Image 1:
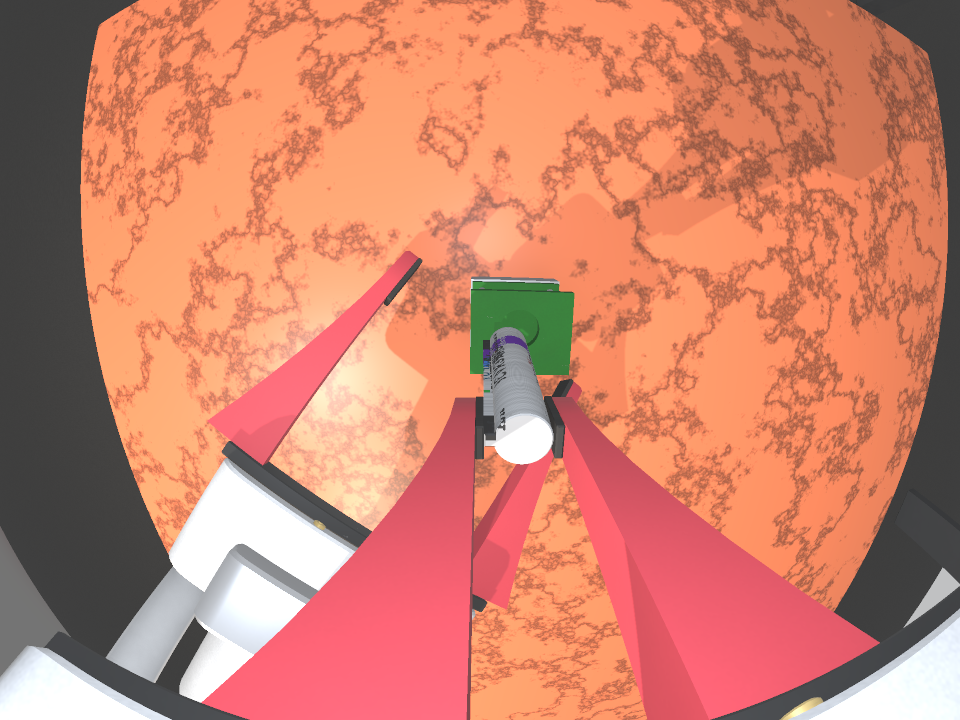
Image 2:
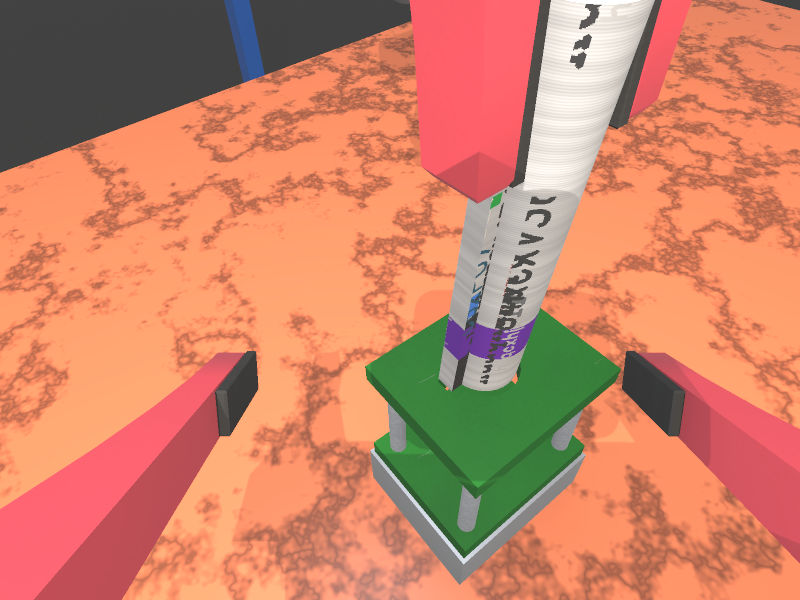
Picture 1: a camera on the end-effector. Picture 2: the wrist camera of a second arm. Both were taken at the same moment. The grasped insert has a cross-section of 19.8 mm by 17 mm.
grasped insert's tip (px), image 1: [507, 344]
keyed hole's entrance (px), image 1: [519, 329]
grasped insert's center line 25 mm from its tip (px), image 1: [511, 364]
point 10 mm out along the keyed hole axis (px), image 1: [521, 333]
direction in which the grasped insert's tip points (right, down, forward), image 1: [0.00, -0.36, 0.93]
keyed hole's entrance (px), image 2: [482, 364]
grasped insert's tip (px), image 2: [480, 359]
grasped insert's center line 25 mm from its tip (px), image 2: [499, 290]
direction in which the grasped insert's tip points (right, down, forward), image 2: [-0.02, 0.62, 0.78]
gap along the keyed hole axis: 12 mm
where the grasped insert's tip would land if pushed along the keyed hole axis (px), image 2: [476, 389]
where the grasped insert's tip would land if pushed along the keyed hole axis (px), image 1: [505, 338]
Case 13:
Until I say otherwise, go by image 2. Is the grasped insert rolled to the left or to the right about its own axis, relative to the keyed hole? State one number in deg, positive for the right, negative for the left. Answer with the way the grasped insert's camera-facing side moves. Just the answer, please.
1
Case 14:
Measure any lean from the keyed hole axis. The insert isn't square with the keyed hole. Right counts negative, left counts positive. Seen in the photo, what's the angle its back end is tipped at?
-4°
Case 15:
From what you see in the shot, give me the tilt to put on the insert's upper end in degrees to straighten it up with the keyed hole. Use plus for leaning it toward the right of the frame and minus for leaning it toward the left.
-4°
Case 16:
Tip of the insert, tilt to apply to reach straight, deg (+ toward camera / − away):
3°
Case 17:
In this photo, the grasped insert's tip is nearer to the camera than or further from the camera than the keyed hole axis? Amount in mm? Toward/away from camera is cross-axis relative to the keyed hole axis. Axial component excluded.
8 mm nearer
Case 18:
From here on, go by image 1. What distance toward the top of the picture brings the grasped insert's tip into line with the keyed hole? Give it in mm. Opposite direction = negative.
4
